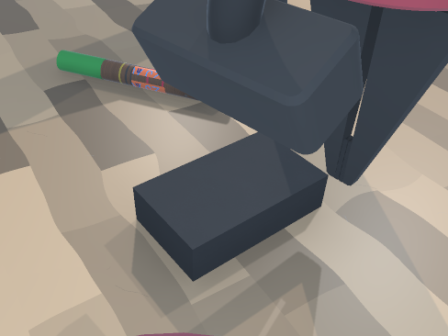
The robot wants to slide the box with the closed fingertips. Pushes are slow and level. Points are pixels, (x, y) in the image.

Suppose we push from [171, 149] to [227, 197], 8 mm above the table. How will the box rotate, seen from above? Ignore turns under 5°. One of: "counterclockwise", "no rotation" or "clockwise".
no rotation
